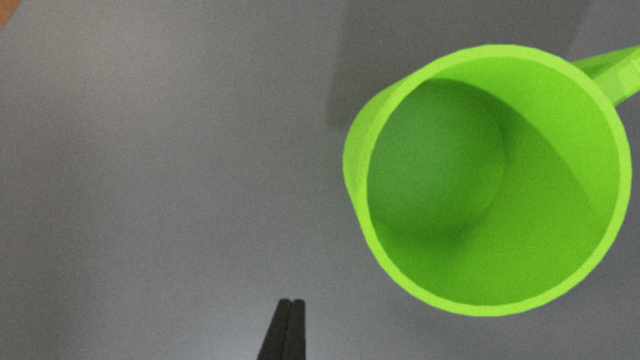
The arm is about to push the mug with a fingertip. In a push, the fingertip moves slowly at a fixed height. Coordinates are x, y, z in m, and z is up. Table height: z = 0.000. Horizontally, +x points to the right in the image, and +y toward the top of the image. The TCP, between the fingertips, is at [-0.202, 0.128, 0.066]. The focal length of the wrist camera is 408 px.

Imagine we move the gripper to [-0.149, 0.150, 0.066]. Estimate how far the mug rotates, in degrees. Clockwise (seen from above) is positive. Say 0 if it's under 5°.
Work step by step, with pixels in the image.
The push goes from [292, 310] to [429, 257].
In the image, it goes mostly right.
The center of mass is at [456, 161]. Projected to the push's height, it's at [481, 168].
The push's line passes below the center of mass.
Pushing right, below the center of mass, turns it counterclockwise.
Answer: -11
